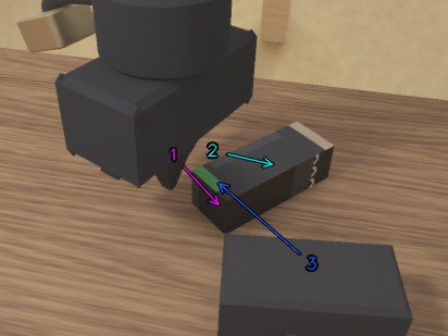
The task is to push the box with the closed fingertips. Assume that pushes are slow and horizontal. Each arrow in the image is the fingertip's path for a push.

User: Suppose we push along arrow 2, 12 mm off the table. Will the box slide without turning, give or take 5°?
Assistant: No

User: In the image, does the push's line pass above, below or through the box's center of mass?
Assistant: Above it

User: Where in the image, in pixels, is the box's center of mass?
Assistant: (263, 173)

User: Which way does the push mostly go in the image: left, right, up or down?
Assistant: right

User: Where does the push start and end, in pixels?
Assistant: From (227, 154) to (272, 164)
